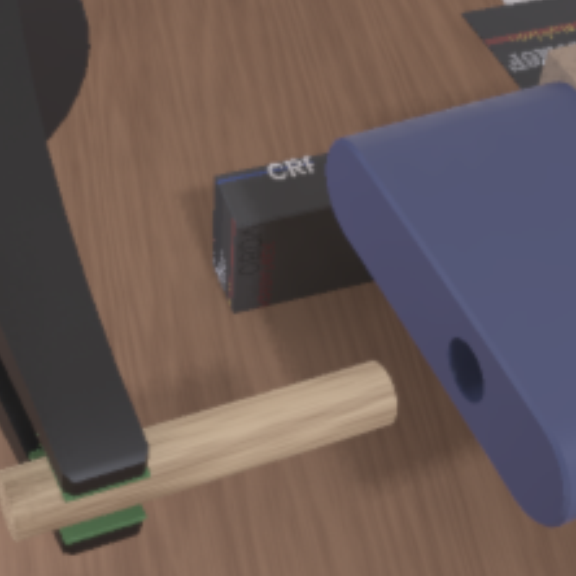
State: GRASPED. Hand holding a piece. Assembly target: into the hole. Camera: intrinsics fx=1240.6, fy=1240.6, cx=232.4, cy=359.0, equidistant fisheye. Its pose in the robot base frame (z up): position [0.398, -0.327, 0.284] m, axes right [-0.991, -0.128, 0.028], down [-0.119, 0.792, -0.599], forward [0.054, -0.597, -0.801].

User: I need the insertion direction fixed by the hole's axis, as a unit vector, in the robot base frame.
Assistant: [-0.86, -0.51, 0.00]
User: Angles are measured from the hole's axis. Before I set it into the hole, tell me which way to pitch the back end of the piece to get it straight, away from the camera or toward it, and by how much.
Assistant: Away from the camera by 4.7°
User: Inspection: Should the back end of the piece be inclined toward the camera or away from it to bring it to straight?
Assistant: The back end should be inclined 4.7° away from the camera.
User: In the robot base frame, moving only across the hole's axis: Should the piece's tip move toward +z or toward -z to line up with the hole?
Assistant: +z
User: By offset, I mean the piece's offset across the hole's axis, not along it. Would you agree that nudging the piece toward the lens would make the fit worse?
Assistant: No
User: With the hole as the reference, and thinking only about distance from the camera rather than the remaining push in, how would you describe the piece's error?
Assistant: Further from the camera than the target
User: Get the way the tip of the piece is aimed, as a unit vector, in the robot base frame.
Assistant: [-0.85, -0.52, -0.09]
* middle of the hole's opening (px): [465, 370]
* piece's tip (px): [379, 392]
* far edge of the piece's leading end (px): [366, 397]
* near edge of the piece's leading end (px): [393, 387]
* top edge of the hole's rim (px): [453, 338]
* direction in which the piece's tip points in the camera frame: [0.91, -0.26, 0.33]
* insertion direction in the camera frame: [0.92, -0.30, 0.26]
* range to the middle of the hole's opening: 22.2 cm
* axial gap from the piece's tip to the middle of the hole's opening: 12.5 mm
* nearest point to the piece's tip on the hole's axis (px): [404, 392]
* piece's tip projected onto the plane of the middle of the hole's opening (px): [438, 372]
